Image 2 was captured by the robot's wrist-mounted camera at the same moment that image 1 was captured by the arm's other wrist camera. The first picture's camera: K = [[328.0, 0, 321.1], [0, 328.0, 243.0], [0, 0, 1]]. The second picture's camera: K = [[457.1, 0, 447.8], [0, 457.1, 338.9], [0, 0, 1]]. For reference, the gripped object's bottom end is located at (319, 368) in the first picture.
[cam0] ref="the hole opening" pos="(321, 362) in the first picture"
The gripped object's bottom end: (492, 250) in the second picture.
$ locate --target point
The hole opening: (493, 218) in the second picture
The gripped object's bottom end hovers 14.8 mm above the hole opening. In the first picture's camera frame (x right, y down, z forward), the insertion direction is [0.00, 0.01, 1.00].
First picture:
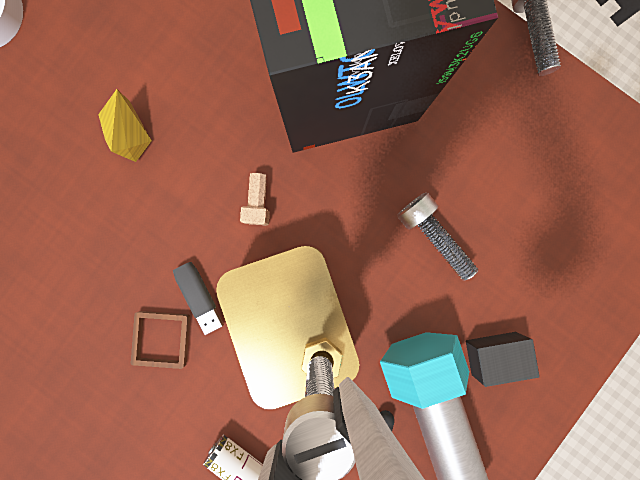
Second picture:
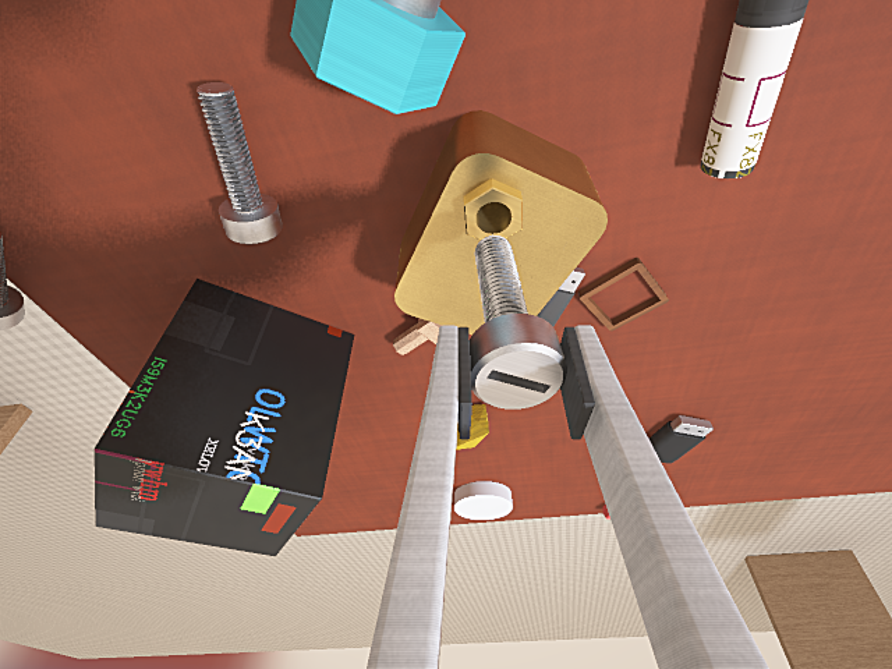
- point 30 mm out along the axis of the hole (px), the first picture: (322, 388)
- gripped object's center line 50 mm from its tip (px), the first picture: (320, 437)
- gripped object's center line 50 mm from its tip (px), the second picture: (515, 363)
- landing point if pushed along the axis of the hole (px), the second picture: (489, 225)
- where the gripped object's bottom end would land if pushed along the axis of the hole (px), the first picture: (319, 357)
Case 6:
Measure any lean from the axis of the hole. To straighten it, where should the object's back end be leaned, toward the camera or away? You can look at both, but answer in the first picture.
It should be leaned toward the camera.
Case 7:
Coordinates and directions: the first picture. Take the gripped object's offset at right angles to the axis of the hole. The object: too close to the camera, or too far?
Too close
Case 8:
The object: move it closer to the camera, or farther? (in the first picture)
Farther
